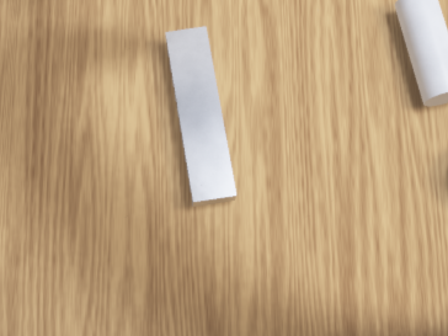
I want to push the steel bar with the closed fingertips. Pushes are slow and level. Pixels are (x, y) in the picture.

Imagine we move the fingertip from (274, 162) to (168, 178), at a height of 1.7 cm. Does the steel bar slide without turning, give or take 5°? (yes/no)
no
